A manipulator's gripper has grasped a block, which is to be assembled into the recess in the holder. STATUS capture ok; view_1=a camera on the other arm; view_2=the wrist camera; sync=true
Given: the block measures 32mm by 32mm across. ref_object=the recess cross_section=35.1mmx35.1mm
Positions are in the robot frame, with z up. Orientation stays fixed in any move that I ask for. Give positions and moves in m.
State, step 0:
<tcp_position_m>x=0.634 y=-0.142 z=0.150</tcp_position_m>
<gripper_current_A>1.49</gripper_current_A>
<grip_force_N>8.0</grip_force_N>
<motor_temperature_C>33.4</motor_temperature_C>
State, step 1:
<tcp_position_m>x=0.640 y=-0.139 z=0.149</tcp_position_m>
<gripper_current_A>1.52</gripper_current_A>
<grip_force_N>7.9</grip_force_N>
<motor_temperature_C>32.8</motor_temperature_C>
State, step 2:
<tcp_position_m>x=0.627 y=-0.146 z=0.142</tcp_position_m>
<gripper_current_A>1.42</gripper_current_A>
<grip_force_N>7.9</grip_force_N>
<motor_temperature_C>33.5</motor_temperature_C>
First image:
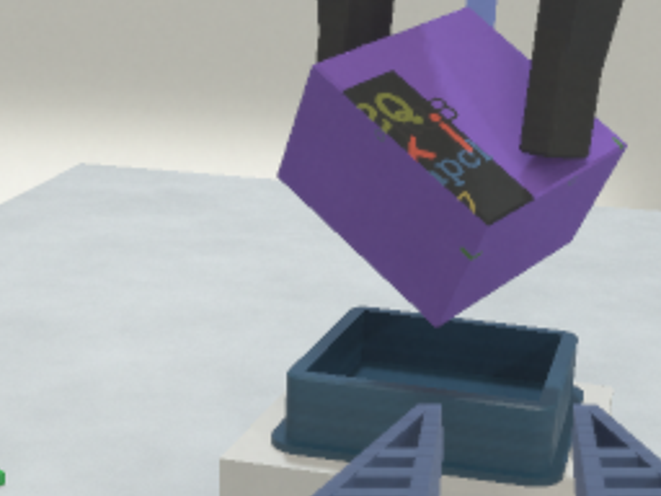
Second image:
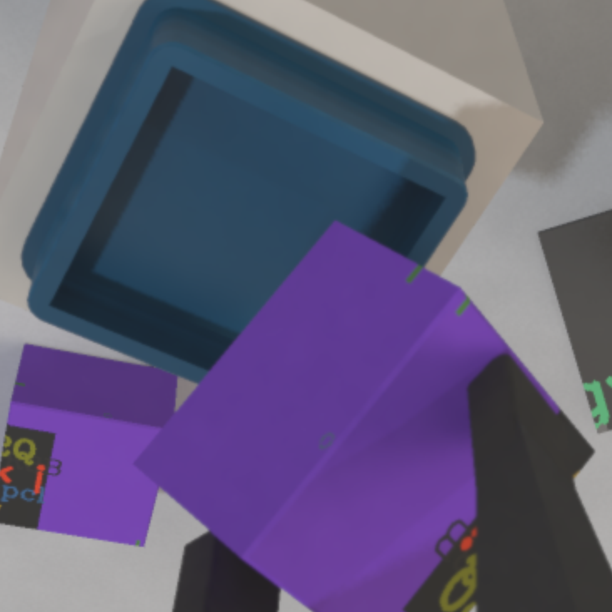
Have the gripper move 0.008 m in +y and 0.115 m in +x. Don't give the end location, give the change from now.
x=0.115 y=0.008 z=0.000
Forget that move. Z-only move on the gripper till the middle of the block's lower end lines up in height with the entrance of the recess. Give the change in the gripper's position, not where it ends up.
x=0.000 y=0.000 z=-0.024
